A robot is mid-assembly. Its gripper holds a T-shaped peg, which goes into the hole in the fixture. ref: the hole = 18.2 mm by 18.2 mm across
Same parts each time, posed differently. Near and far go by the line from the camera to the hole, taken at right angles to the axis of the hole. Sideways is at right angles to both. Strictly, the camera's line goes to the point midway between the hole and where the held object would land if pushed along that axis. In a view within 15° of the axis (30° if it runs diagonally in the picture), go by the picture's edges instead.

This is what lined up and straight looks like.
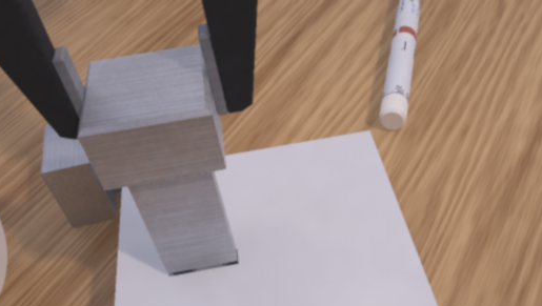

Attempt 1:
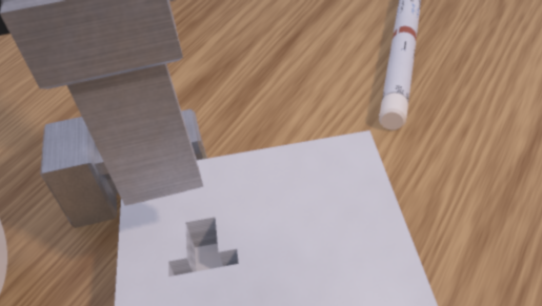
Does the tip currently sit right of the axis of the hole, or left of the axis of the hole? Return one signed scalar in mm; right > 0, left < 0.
-3.3

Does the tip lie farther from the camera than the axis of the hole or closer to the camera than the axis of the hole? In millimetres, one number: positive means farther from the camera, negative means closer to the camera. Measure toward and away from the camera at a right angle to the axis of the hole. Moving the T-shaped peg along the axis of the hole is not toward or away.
3.8
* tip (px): (161, 174)
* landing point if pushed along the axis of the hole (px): (186, 238)
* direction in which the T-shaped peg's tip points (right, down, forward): [0.07, 0.63, 0.77]
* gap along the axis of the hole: 23.6 mm

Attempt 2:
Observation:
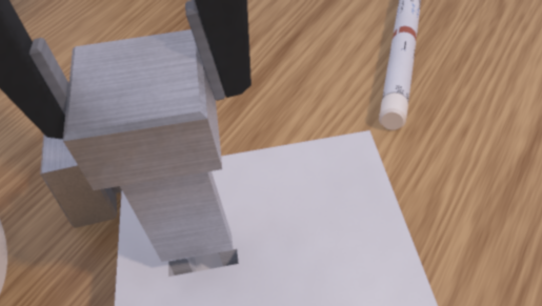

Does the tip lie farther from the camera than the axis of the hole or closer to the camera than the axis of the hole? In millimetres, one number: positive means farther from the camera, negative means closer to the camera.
0.0
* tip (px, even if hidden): (196, 229)
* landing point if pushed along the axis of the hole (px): (201, 244)
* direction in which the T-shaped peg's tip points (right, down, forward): [0.05, 0.53, 0.85]
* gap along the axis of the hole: 6.1 mm

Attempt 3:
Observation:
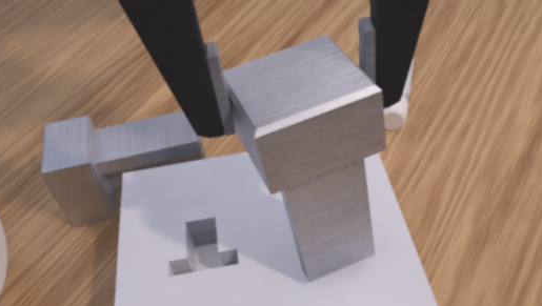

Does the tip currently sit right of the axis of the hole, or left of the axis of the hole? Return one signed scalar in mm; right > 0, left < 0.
32.2

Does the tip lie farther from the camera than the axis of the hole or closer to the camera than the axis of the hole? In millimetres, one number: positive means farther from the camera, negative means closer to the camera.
-11.6
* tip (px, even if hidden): (328, 247)
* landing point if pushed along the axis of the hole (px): (329, 250)
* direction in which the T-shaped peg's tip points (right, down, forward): [0.15, 0.66, 0.74]
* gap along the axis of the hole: 0.9 mm

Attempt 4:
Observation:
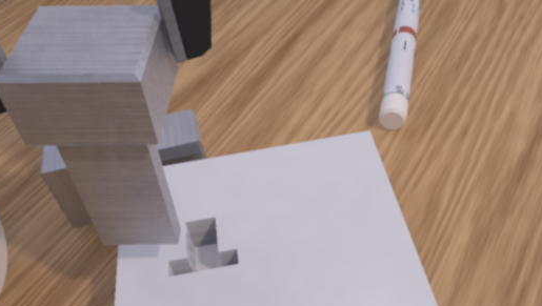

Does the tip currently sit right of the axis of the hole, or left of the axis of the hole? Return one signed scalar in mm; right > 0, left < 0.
-10.3
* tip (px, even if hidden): (148, 219)
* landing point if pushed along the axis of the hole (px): (161, 249)
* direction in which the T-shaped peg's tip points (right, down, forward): [0.01, 0.63, 0.78]
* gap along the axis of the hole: 11.5 mm

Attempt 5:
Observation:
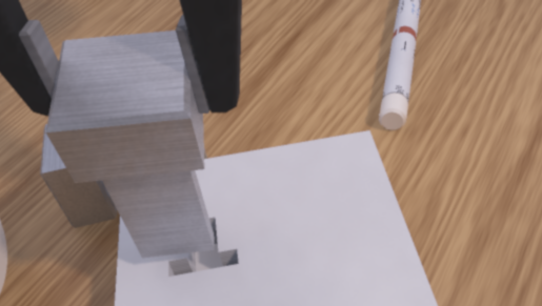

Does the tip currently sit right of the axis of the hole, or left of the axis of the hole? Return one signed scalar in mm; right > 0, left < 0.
-4.0

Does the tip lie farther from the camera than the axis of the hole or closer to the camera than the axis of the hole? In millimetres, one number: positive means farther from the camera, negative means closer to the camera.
2.6
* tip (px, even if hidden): (179, 227)
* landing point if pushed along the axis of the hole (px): (185, 242)
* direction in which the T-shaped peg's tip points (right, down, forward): [0.01, 0.54, 0.84]
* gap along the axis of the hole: 6.0 mm

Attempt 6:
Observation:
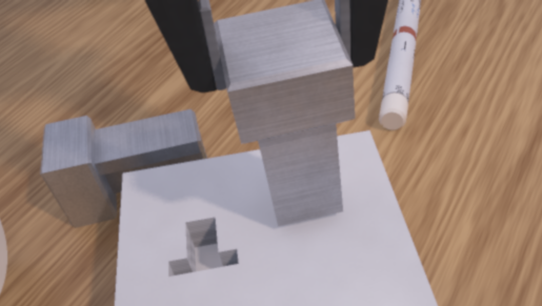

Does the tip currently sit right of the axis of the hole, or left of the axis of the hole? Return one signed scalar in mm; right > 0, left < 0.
30.0

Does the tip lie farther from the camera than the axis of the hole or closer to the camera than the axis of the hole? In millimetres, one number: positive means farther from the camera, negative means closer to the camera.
7.1
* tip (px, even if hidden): (304, 197)
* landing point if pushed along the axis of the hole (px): (305, 201)
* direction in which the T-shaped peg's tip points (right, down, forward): [0.09, 0.59, 0.80]
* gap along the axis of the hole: 1.6 mm

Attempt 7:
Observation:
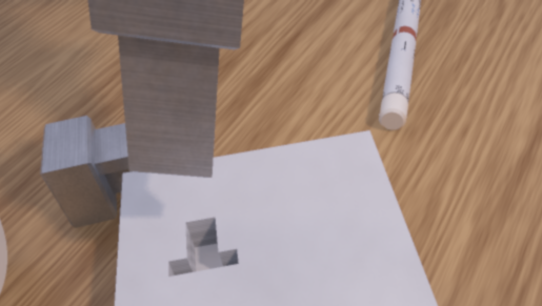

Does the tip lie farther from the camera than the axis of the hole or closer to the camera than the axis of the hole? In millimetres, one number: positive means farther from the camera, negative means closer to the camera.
4.6
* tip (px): (174, 152)
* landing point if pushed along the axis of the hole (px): (201, 231)
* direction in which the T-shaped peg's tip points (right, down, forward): [-0.18, 0.66, 0.73]
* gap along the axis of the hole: 27.8 mm
